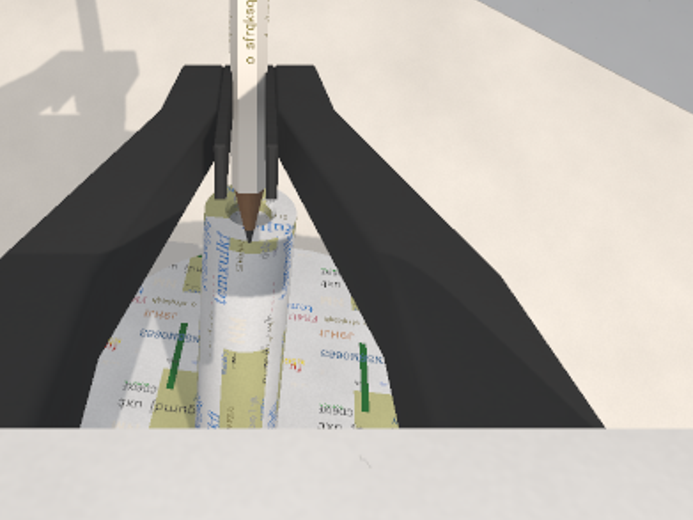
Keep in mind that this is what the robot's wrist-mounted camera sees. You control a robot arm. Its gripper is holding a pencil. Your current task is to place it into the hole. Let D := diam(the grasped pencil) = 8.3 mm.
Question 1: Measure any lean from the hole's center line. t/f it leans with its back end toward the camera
false

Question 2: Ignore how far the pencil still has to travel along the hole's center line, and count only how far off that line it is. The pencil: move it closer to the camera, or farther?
Farther

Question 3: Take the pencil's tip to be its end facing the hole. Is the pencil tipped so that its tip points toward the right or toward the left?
Its tip points toward the right.
